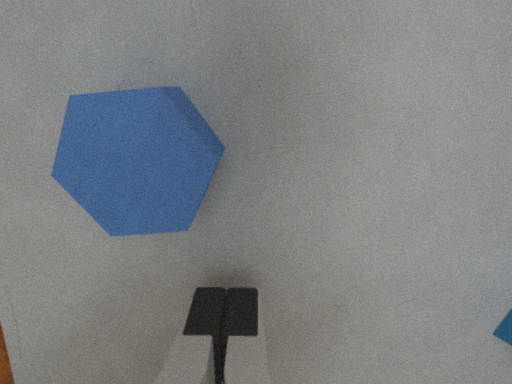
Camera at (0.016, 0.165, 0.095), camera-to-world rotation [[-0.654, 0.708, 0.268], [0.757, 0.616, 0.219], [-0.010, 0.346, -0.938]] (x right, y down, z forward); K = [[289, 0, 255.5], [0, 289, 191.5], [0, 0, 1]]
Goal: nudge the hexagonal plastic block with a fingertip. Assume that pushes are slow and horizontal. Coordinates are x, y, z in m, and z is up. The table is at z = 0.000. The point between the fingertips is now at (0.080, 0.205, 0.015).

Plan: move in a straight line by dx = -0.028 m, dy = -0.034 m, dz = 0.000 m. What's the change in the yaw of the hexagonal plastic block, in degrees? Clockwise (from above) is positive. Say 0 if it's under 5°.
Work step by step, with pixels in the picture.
The push goes from (227, 313) to (197, 198).
In the picture, it goes mostly up.
The center of mass is at (146, 160). Projected to the push's height, it's at (139, 164).
The push's line passes right of the center of mass.
Pushing up, right of the center of mass, turns it counterclockwise.
Answer: -20
